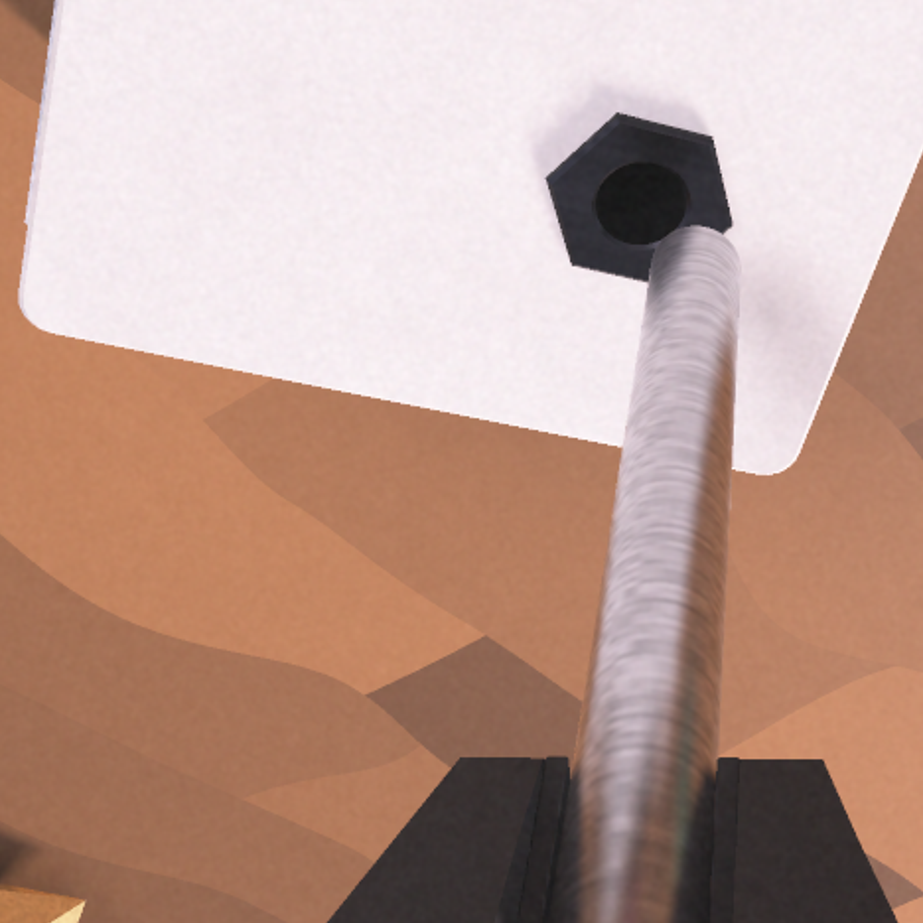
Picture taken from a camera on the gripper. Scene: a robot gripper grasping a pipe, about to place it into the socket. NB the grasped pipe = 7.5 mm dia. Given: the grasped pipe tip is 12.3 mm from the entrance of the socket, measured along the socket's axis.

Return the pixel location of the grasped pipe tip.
(696, 269)

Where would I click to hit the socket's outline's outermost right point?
(686, 196)

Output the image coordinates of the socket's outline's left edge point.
(596, 215)

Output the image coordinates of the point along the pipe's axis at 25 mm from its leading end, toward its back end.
(683, 395)

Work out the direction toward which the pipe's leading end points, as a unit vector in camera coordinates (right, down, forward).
[0.01, -0.49, 0.87]

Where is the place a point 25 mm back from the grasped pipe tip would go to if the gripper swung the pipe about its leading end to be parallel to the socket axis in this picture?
(734, 438)

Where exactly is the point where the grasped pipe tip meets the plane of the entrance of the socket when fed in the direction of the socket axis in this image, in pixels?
(680, 199)

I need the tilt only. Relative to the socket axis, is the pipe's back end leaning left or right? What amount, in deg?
left, 6.9 degrees

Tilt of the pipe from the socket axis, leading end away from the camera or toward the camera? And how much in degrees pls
away, 9.7 degrees

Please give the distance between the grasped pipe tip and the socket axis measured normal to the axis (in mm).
3.4 mm
